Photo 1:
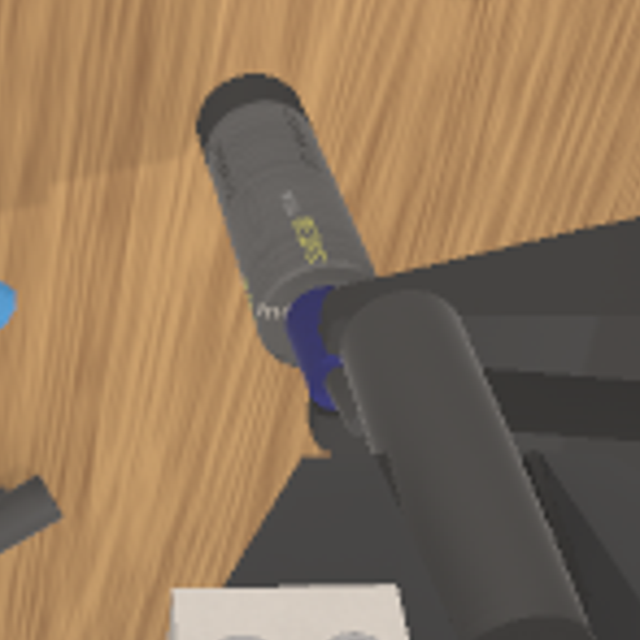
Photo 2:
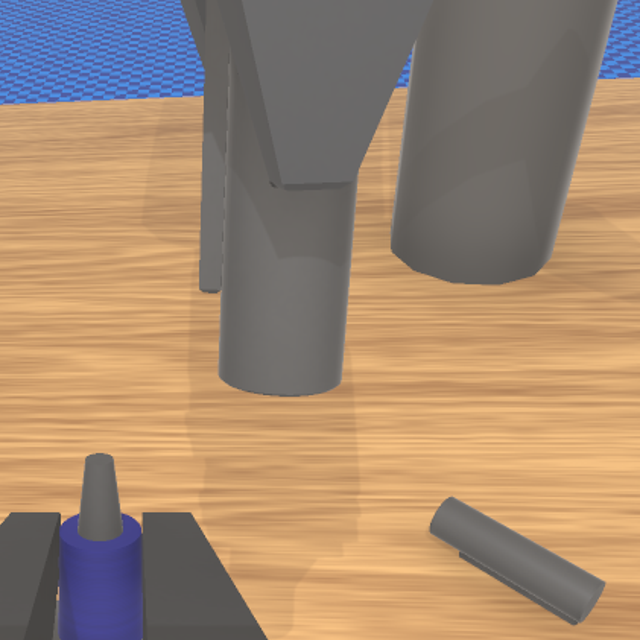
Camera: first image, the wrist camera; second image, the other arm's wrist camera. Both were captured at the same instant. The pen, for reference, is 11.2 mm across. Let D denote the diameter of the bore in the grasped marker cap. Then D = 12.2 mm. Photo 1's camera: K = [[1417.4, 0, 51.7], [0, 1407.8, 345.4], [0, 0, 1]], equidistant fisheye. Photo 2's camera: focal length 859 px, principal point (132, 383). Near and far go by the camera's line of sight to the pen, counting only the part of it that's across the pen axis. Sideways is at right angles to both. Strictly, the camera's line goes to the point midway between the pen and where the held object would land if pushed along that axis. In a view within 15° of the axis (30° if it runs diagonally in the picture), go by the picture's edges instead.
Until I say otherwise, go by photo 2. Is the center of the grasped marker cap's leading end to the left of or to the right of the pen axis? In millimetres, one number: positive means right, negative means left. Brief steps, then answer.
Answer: Leading end at (279, 377), pen at (99, 458)
Gap along the axis ≈ 10.0 mm
Pushed straight on, it lands at (274, 457)
Its miss has a component of 174.8 px right
Scale that way ≈ 8.44 px/mm
Offset = 174.8 / 8.44 = 20.7 mm
So: 20.7
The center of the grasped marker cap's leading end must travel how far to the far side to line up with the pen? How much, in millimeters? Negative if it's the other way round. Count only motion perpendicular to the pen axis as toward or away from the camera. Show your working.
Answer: Photo 2: leading end at (279, 377), pen at (99, 458)
Photo 1: leading end at (400, 340), pen at (361, 426)
Let g be the gap along the axis, d the offset away from photo 2's camera, and s the offset to the right in photo 2
s ≈ 20.7 mm
In photo 2 it looks 9.0 mm out along the axis: 0.91 g + 0.41 d - 0.05 s = 9.0
In photo 1 it looks 7.5 mm across the axis (right is positive): -0.89 d + 0.45 s = 7.5
Solving: g = 10.1 mm, d = 2.0 mm
So: -2.0
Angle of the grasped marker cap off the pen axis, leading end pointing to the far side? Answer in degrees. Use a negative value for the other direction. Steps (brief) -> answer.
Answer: If it were straight, the grasped marker cap would be seen about 71° from end-on
It's seen about 73° from end-on
Its back end leans 73 - 71 = 2° to the far side, so its leading end points to the near side
So: -2
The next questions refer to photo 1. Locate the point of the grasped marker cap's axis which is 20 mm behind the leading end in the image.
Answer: (444, 454)
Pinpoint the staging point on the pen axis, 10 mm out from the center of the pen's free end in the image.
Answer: (379, 477)
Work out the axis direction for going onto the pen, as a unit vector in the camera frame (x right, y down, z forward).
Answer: [-0.05, -0.59, 0.81]
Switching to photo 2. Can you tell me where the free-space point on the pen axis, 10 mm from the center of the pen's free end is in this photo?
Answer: (98, 379)
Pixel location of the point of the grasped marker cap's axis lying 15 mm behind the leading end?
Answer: (286, 247)
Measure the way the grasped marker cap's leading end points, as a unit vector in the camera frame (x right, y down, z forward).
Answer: [0.00, 0.95, 0.31]
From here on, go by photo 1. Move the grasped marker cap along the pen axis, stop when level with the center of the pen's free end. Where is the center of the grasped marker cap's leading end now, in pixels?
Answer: (379, 290)
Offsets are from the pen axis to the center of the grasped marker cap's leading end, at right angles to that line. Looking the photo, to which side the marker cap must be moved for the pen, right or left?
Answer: Left
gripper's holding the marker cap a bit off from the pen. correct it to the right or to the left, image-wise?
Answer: to the left
